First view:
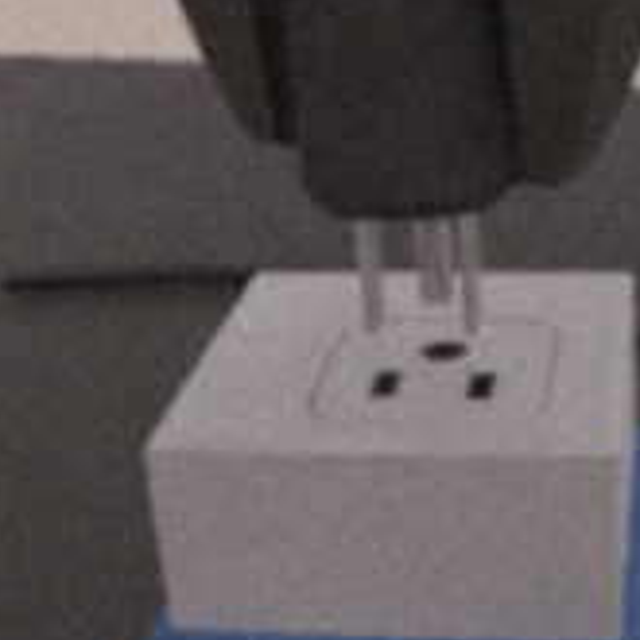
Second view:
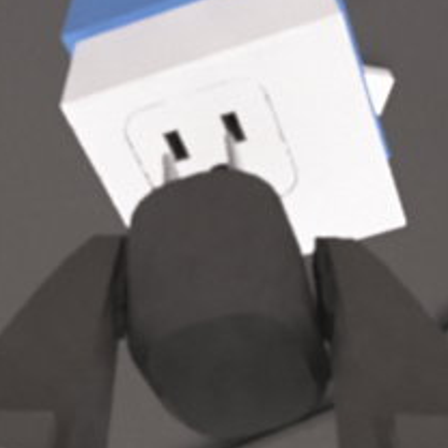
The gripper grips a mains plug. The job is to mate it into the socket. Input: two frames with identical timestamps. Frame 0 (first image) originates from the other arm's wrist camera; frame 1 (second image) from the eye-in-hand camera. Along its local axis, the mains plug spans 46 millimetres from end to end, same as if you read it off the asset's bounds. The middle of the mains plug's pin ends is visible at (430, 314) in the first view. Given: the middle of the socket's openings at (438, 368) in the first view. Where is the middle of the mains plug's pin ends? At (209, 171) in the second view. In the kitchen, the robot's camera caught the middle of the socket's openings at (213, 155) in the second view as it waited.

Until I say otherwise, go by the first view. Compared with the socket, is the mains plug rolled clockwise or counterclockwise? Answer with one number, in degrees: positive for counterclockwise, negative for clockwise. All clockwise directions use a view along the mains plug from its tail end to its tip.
-1
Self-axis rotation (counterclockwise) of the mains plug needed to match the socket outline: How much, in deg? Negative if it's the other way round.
+1
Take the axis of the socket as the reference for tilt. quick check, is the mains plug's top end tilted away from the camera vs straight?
yes
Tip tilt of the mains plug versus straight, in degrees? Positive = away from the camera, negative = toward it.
-5°
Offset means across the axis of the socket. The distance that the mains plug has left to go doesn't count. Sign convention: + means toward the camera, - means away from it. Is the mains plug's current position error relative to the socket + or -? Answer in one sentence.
The error is +.
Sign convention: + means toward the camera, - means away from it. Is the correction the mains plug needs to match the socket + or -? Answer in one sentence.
The correction is -.
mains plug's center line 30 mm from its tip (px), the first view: (414, 86)
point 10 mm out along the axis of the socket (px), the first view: (434, 299)
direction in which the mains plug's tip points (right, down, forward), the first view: [0.07, 0.94, 0.33]
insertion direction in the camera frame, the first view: [0.07, 0.91, 0.40]
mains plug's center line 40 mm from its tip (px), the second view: (231, 347)
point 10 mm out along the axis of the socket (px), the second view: (215, 185)
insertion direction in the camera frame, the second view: [-0.04, -0.48, 0.88]
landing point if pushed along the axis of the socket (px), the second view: (207, 143)
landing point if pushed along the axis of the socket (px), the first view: (434, 379)
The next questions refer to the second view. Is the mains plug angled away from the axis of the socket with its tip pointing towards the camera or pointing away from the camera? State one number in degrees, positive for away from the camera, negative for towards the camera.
-4
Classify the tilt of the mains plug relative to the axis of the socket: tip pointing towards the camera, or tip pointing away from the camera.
towards
